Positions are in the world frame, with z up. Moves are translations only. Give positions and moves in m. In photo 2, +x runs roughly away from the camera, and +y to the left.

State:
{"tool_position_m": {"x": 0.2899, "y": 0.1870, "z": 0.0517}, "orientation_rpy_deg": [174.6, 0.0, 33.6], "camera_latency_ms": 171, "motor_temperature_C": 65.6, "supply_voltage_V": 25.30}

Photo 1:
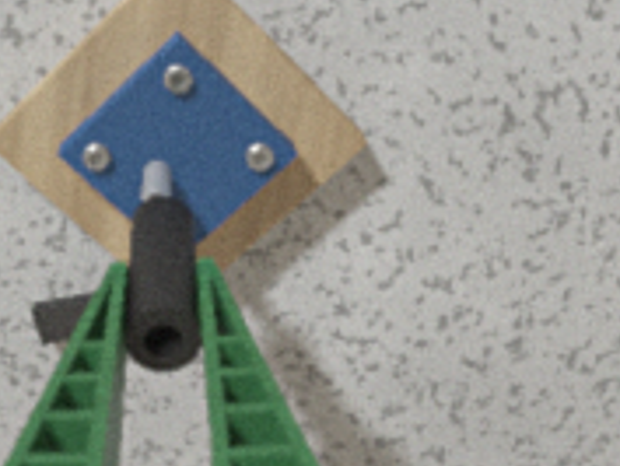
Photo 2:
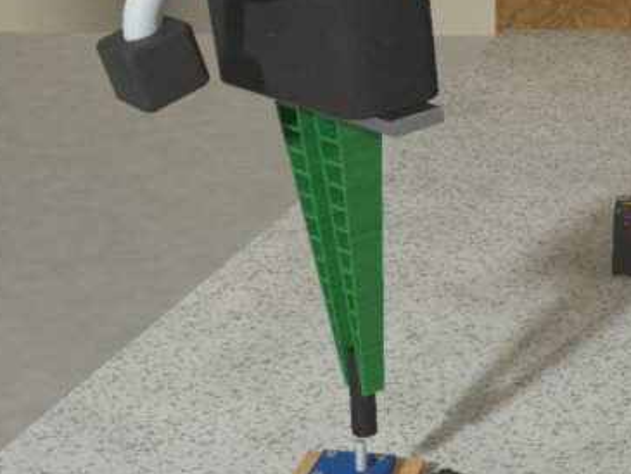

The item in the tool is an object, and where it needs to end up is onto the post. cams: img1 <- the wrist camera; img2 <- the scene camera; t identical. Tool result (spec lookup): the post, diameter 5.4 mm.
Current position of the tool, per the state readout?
{"x": 0.2899, "y": 0.1870, "z": 0.0517}
